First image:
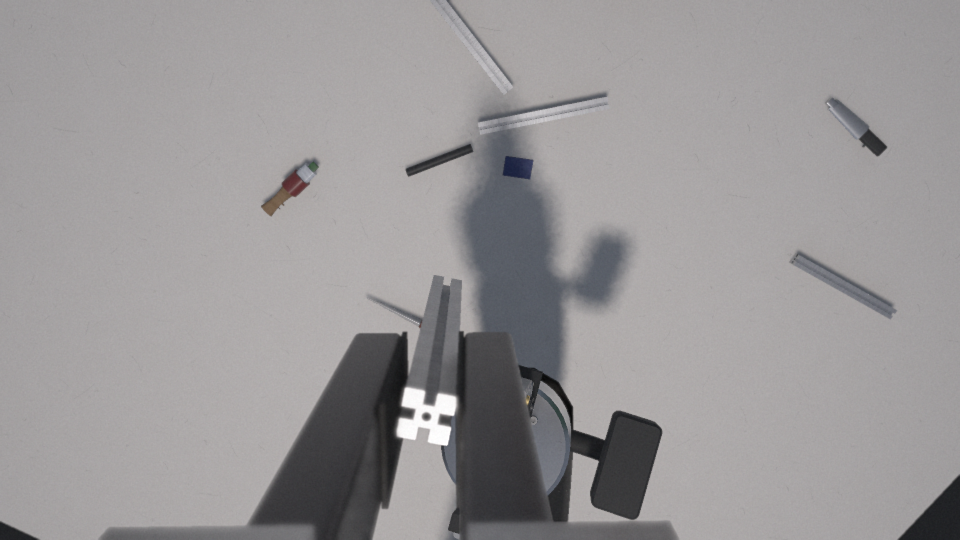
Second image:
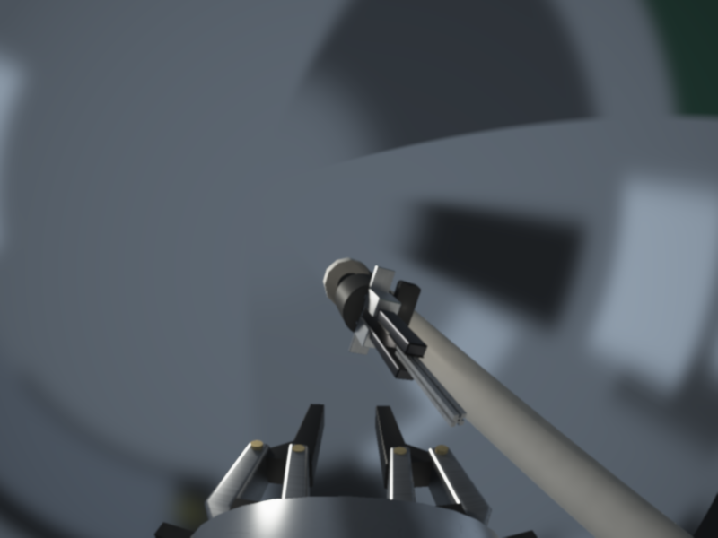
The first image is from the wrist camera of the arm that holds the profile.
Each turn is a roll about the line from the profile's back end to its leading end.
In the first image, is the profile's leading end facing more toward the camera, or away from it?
away

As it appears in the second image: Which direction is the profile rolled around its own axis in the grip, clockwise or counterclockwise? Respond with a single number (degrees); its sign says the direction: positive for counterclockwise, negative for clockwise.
12

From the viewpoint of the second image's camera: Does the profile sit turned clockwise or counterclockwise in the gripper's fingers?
counterclockwise
